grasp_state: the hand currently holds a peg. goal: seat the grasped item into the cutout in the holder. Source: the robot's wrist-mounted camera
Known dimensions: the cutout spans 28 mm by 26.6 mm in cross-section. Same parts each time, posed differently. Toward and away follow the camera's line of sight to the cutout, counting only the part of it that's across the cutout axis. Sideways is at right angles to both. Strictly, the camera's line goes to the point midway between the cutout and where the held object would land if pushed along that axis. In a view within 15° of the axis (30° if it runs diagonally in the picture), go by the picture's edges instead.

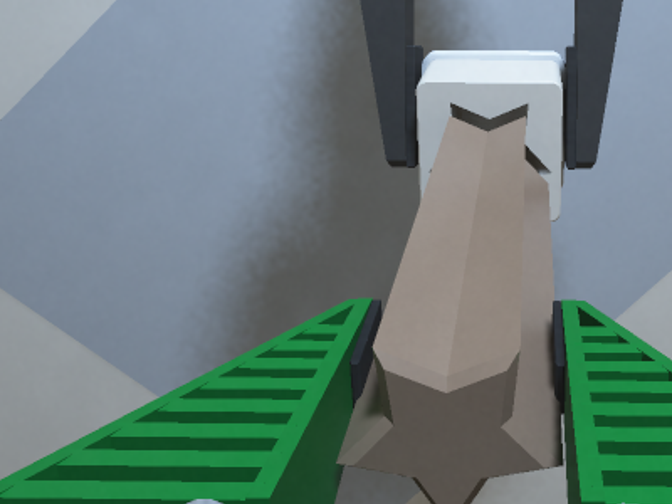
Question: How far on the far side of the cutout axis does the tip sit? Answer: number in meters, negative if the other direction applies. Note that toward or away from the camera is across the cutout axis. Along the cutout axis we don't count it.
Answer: 0.000
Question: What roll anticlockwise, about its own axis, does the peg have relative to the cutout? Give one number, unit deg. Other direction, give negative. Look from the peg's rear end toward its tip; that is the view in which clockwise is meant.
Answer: 0.0
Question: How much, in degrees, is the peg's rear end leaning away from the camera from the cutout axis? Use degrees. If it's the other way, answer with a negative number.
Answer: 0.0
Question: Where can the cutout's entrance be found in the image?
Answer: (489, 153)
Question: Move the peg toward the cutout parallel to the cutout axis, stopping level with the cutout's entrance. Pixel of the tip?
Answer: (489, 153)

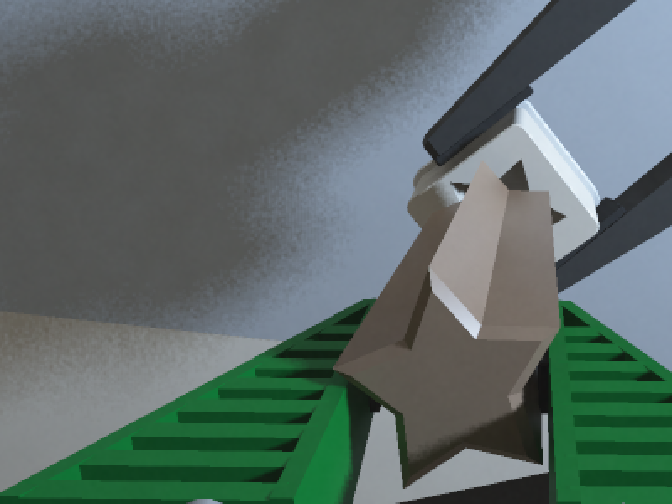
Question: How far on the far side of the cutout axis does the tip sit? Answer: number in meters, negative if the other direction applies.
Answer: -0.002
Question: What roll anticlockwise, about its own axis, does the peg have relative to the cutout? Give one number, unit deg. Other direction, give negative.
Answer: +27.7
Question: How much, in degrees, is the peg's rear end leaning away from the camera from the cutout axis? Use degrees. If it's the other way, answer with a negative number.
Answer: -6.8
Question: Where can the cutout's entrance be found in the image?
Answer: (503, 217)
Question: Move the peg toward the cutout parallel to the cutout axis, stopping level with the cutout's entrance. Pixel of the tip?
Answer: (496, 209)

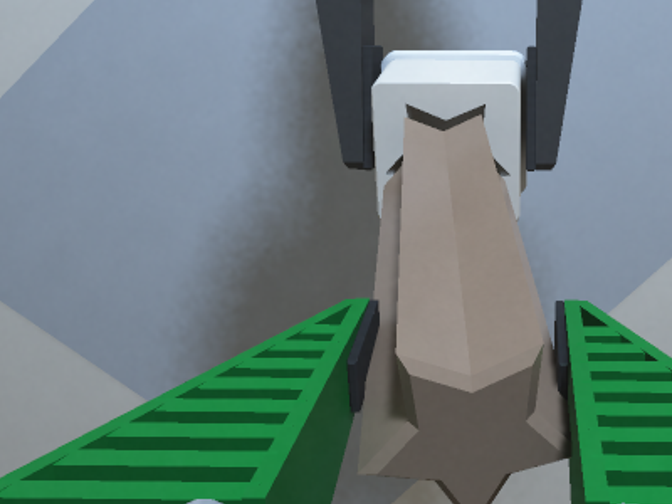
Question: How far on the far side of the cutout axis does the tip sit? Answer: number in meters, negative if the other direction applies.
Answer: 0.000
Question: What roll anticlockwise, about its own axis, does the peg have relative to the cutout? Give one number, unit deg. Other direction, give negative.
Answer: 0.0
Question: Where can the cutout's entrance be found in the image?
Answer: (446, 155)
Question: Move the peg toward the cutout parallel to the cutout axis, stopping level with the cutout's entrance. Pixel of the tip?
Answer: (446, 156)

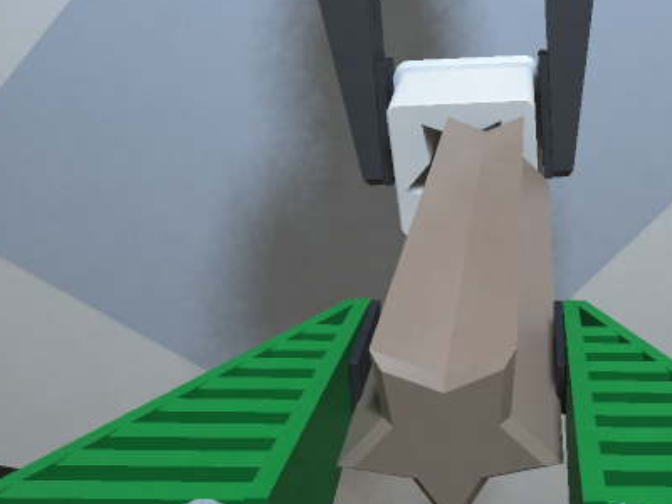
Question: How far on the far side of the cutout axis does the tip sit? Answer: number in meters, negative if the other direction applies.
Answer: -0.005
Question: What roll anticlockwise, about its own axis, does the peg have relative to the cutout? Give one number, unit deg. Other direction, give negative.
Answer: -1.3
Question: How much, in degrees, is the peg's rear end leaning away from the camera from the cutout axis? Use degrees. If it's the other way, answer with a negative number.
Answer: -6.3
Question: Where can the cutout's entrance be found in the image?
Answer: (465, 171)
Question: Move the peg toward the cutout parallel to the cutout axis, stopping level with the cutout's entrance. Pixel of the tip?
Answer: (488, 155)

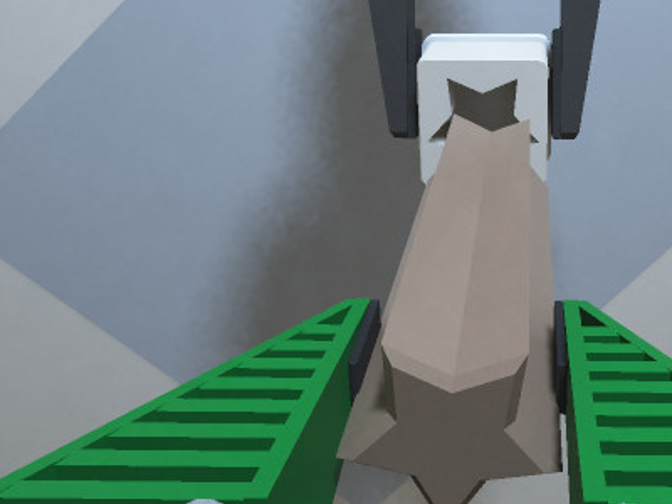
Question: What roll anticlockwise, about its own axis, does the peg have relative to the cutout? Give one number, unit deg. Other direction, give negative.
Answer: -3.7
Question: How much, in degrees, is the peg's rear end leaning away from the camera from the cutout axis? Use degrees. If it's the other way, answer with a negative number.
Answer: 0.0
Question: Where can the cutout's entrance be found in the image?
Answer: (482, 124)
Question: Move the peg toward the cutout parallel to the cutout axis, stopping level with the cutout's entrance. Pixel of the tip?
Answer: (495, 125)

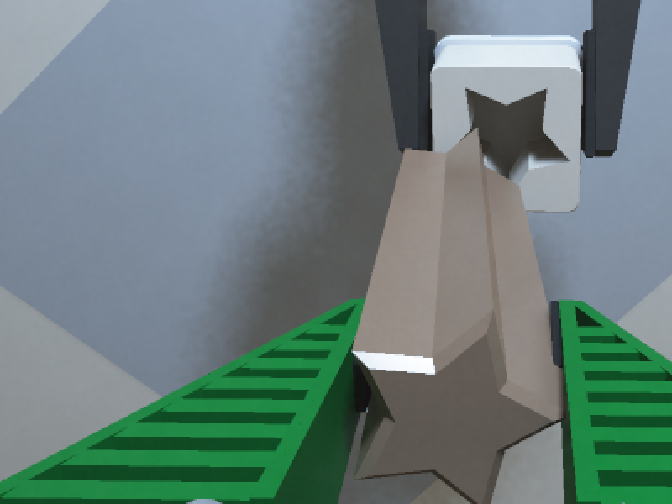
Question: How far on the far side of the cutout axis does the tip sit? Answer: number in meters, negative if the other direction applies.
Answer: +0.011
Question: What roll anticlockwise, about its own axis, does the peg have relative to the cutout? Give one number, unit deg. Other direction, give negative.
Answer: +15.9
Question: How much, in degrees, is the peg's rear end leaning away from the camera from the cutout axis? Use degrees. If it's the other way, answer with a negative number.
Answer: -5.2
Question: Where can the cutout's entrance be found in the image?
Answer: (506, 141)
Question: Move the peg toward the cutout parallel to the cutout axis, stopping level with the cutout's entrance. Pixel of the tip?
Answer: (456, 181)

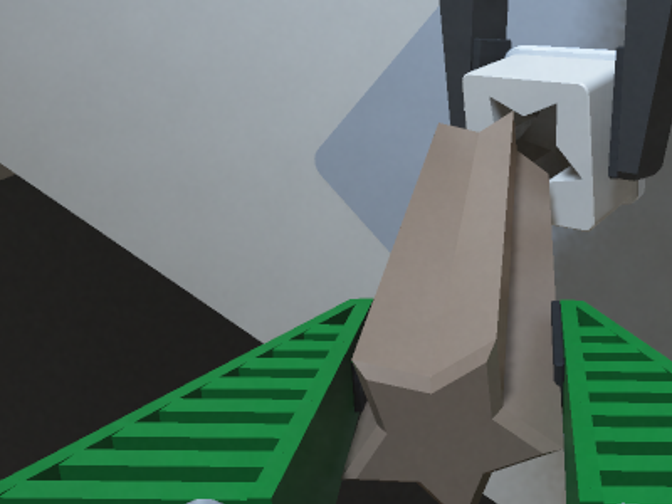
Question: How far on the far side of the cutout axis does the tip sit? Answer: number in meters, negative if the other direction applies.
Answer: +0.005
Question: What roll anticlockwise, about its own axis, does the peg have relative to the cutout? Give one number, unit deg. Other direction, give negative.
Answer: +5.9
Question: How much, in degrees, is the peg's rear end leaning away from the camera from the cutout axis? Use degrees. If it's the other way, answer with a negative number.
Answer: -26.8
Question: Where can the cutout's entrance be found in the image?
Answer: (525, 151)
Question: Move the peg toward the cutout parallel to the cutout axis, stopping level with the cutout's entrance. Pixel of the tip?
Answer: (505, 152)

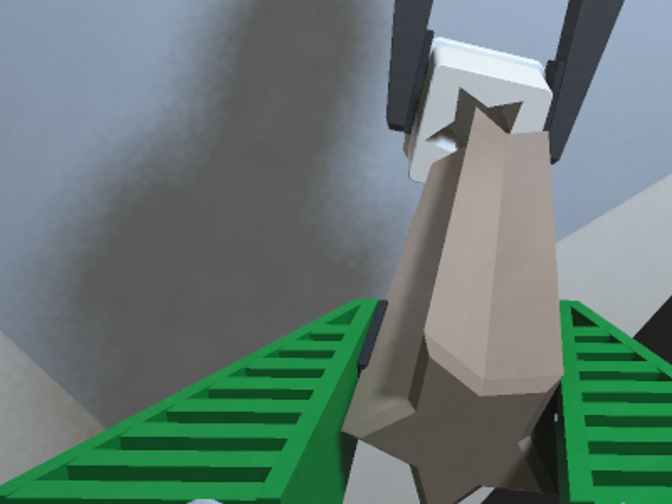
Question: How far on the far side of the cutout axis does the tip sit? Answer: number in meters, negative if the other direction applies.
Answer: -0.007
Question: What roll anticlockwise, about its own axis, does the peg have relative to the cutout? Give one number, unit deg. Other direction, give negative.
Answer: -3.8
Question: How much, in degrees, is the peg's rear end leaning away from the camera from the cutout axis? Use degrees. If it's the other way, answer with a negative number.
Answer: -3.1
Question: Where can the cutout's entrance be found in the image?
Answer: (480, 135)
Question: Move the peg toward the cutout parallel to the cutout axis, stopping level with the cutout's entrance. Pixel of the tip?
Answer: (480, 108)
